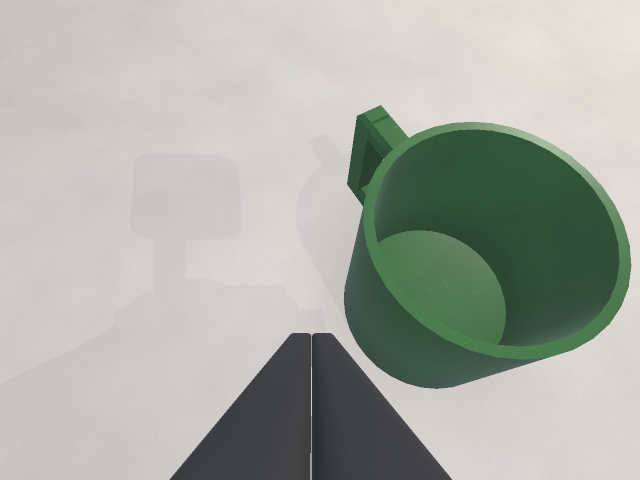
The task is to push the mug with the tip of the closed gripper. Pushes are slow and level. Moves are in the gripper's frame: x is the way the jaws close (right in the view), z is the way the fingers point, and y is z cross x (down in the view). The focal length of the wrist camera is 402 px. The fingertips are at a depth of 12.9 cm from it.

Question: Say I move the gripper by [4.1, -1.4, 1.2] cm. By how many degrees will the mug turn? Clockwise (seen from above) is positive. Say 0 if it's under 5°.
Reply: -12

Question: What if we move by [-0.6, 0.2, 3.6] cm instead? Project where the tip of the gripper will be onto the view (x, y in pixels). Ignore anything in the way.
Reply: [298, 300]

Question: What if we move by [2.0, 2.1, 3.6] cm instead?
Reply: [359, 342]

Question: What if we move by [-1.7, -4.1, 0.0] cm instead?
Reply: [254, 217]

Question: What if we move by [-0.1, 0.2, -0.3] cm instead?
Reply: [309, 351]

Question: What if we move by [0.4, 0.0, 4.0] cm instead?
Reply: [322, 293]

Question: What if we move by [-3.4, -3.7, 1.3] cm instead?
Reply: [208, 219]

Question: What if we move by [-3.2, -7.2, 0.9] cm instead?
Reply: [203, 108]

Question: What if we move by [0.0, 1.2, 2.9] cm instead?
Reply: [311, 333]
